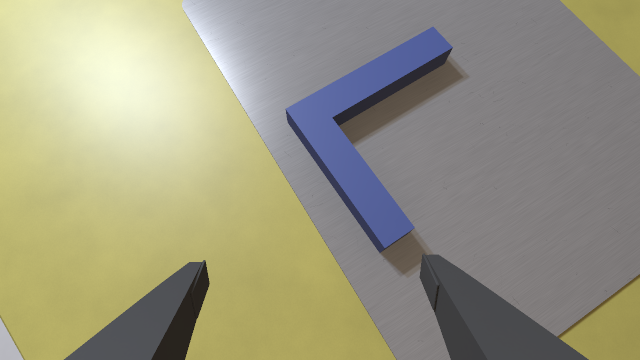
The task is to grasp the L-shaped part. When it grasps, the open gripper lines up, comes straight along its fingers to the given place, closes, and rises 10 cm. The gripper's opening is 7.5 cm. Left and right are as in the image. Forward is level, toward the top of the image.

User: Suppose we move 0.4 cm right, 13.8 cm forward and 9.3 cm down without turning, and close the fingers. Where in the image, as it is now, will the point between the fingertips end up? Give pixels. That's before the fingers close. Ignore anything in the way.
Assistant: [321, 86]

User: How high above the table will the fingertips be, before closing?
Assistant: 2.7 cm

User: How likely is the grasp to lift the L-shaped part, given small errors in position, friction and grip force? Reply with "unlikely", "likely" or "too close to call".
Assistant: unlikely
